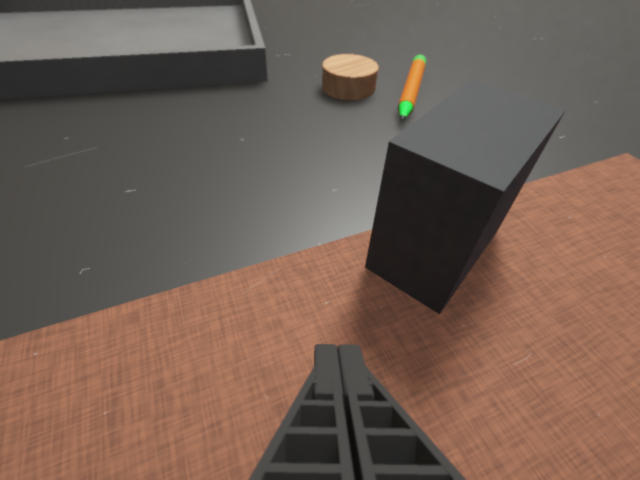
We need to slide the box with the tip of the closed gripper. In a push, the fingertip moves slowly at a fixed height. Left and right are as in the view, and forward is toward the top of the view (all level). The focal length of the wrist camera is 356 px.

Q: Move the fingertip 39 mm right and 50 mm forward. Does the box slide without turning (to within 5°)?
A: Yes
